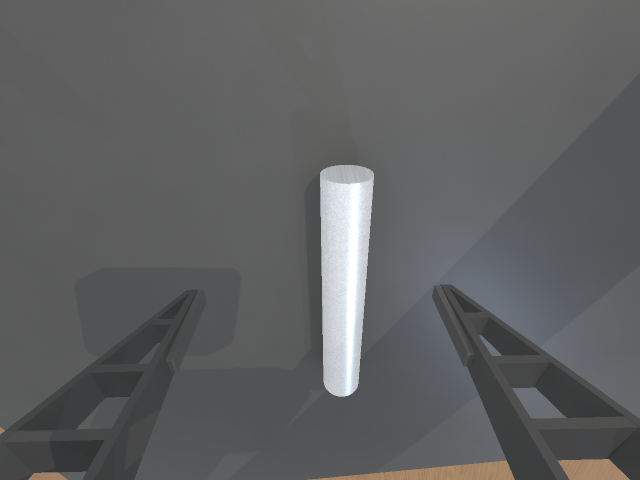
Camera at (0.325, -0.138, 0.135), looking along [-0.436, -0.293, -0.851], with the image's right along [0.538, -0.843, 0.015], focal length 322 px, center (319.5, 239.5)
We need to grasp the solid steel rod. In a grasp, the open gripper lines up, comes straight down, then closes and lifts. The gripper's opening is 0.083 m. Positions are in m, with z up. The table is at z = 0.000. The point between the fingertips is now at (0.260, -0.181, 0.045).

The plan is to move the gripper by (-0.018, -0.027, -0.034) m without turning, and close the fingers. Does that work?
Yes.
